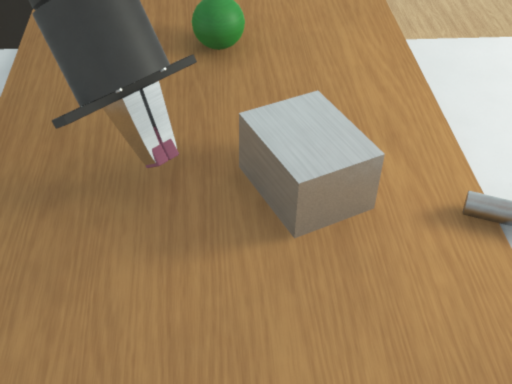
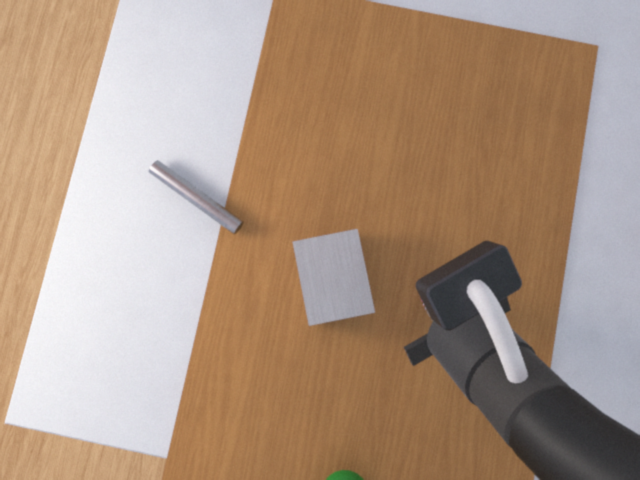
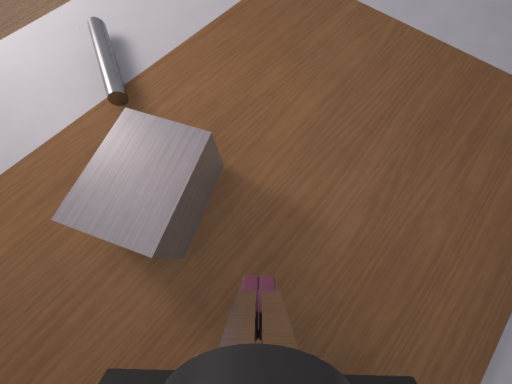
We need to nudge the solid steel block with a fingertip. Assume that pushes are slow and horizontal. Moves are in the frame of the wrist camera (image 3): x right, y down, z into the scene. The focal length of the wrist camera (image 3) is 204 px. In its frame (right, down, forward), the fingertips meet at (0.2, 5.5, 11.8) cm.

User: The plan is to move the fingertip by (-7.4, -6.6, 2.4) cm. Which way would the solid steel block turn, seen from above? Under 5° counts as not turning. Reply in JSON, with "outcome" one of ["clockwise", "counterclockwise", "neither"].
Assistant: {"outcome": "neither"}
